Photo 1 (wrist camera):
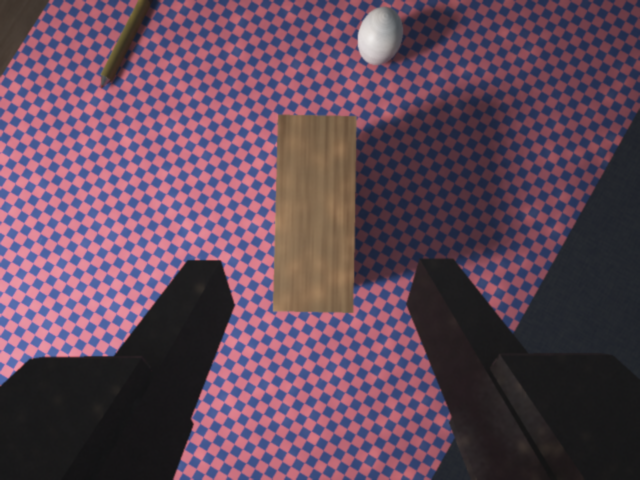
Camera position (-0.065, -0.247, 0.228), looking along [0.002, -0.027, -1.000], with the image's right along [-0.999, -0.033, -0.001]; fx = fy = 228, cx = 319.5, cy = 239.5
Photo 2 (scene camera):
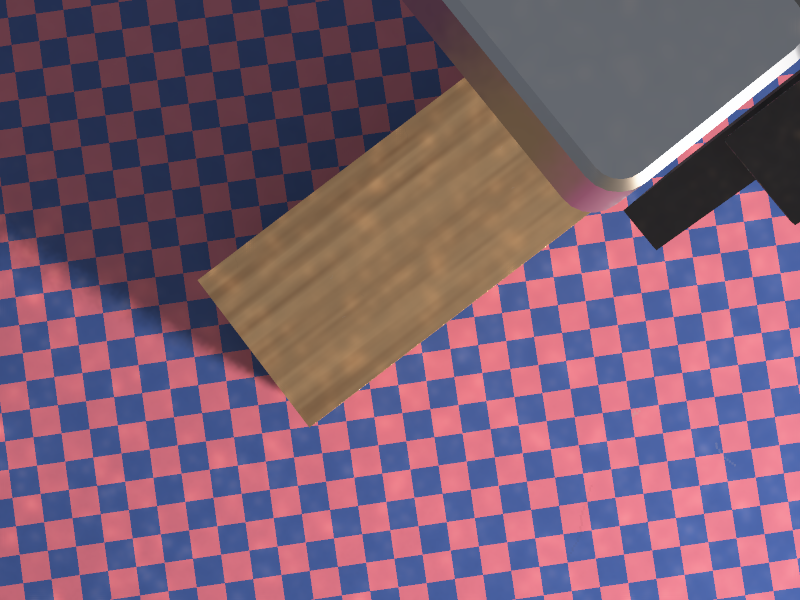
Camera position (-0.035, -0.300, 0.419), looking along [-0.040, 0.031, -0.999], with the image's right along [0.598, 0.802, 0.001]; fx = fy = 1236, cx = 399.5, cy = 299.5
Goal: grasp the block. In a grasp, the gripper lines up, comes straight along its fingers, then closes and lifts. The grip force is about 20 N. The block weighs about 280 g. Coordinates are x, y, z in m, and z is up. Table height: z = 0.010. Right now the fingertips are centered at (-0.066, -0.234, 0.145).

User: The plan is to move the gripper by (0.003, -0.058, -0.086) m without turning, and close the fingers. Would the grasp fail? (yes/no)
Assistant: no

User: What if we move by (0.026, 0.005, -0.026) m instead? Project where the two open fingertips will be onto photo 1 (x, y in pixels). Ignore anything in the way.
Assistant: (195, 283) and (334, 282)

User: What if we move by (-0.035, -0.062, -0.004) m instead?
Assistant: (331, 123) and (501, 122)
